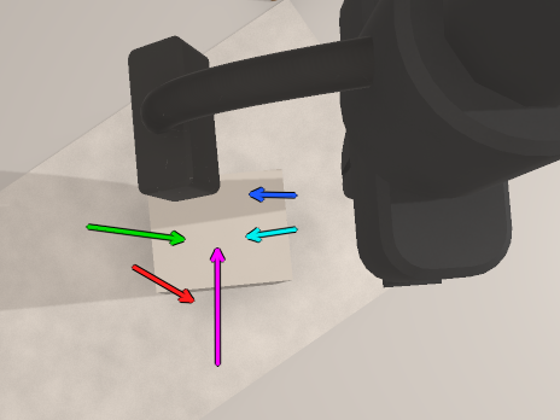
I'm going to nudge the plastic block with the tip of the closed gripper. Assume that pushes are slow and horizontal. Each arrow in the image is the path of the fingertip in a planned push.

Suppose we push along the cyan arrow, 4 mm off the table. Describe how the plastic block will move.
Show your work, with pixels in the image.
The push goes from [295, 229] to [248, 236].
In the image, it goes mostly left.
The center of mass is at [218, 238]. Projected to the push's height, it's at [217, 244].
The push's line passes through the center of mass.
Pushing left, through the center of mass, slides it with almost no turn.
Answer: It slides along with almost no turn.
